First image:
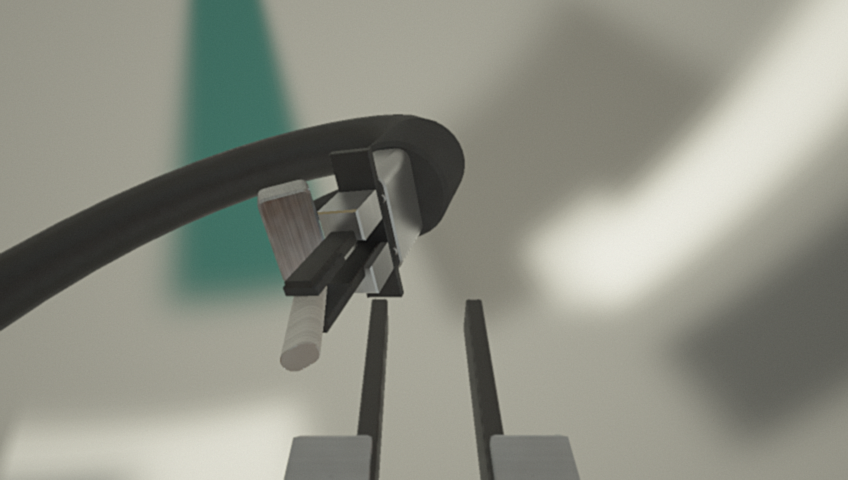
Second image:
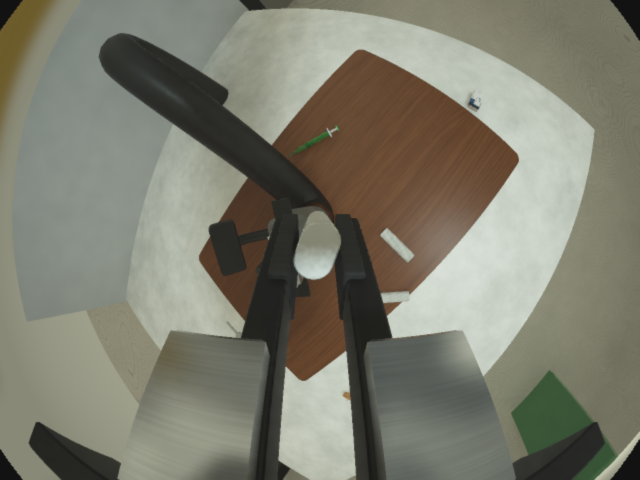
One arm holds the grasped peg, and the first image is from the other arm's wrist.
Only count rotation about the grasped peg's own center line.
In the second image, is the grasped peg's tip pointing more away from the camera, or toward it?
away

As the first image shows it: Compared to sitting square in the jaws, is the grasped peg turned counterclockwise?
yes

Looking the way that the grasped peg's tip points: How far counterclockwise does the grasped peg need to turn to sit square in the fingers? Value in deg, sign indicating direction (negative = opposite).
20
